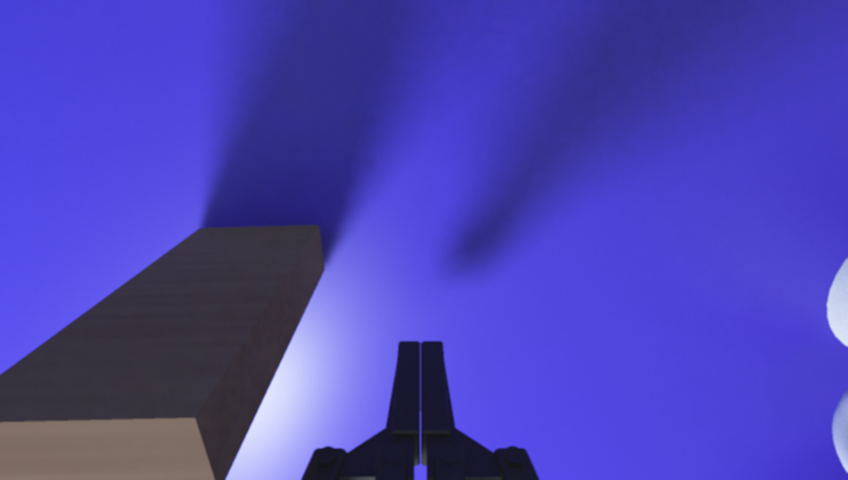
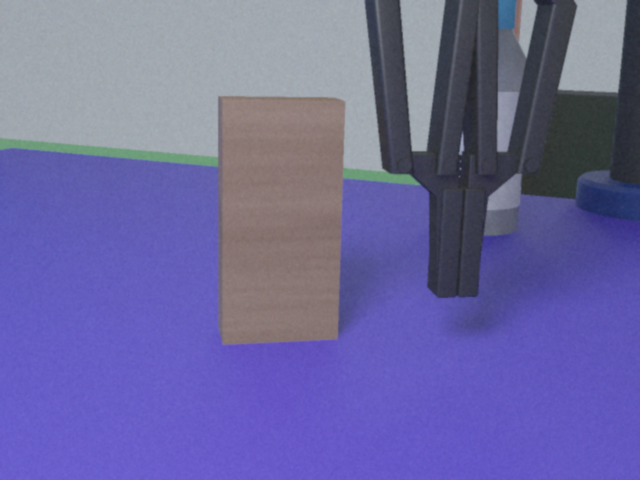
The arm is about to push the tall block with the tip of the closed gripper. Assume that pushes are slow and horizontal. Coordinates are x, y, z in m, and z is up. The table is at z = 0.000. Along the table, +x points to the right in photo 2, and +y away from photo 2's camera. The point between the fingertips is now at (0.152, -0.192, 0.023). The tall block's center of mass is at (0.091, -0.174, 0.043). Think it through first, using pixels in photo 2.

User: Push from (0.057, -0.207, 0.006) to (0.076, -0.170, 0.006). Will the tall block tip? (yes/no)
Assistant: Center of mass: (278, 220)
Path: (170, 348) to (237, 314)
The push is 0.006 m up, and the edge of the base is 0.020 m past the center of mass.
Tipping takes table friction over about 3.3, and most tables have less.
Answer: no
